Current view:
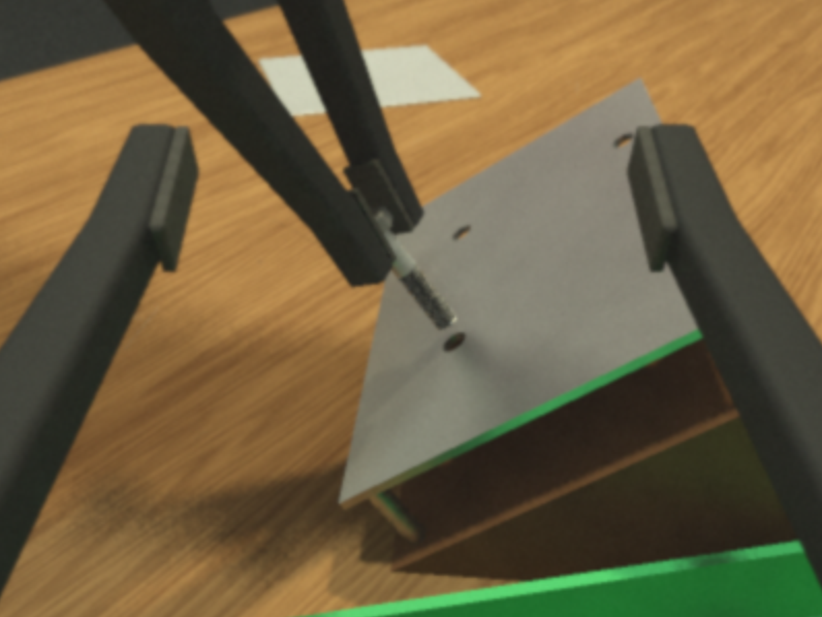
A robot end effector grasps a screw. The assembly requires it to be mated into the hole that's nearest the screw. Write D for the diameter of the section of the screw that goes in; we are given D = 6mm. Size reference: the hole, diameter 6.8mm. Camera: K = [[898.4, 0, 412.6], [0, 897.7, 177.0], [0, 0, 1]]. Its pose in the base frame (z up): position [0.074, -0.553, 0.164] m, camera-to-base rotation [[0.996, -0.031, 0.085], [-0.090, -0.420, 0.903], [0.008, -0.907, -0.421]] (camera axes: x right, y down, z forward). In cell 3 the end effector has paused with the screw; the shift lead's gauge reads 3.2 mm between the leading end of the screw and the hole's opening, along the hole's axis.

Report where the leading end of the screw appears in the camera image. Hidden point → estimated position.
[447, 322]
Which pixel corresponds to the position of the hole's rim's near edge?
[457, 347]
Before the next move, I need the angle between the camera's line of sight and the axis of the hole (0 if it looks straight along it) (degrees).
63
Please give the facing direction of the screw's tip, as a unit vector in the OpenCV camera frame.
[0.57, 0.76, 0.30]
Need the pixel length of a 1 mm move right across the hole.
4.1
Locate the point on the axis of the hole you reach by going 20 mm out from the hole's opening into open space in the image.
[406, 282]
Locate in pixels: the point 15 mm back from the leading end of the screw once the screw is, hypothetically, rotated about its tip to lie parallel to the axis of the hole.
[412, 278]
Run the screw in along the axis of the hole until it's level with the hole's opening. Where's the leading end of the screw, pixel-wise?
[454, 331]
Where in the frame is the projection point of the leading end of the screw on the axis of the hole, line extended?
[446, 332]
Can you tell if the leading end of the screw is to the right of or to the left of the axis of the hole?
Right
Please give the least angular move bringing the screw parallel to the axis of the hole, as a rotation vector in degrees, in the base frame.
[0, 0, 0]
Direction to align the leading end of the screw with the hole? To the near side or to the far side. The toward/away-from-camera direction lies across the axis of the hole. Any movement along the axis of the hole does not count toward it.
Near side
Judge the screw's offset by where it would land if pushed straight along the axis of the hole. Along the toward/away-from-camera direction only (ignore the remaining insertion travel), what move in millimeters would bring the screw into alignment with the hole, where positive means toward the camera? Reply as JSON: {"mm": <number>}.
{"mm": 4.1}
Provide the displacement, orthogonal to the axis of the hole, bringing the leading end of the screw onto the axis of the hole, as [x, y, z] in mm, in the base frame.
[-0.7, -4.4, 0.0]
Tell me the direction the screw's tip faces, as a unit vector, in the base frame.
[0.57, -0.10, -0.81]
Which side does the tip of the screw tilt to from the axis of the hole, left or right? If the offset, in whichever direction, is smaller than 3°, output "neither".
neither
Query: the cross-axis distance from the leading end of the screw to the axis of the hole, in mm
4.5
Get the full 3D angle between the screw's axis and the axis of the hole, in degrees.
0
